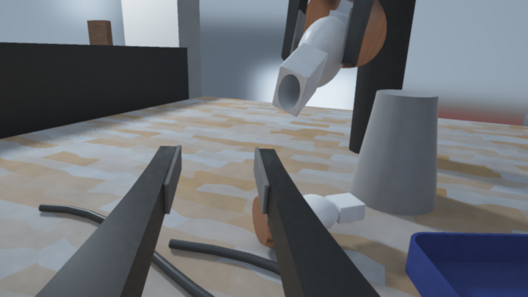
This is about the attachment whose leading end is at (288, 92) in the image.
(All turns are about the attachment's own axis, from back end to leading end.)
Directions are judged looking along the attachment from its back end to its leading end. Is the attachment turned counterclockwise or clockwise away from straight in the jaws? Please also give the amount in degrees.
23° counterclockwise
